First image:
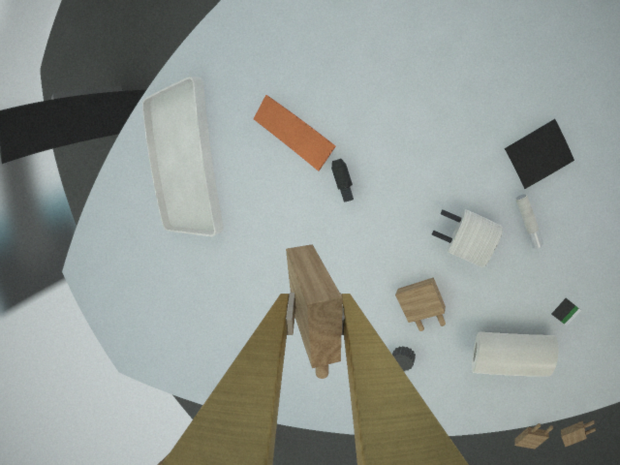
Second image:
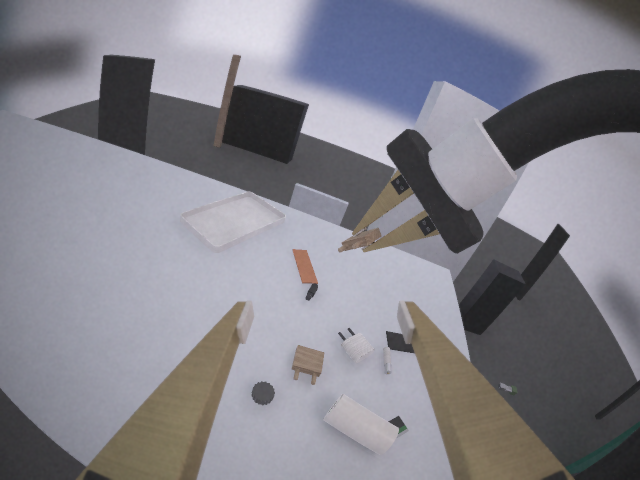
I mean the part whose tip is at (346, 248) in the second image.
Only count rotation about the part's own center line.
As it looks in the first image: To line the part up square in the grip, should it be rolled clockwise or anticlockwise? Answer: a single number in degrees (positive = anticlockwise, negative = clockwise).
-15

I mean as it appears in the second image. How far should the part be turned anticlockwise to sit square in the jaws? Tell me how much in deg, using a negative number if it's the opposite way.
15

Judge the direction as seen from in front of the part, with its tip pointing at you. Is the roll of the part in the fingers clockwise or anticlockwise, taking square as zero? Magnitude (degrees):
15° clockwise

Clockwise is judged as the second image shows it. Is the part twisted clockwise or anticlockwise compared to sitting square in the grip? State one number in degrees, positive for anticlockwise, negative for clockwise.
-15

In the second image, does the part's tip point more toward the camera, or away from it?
Toward
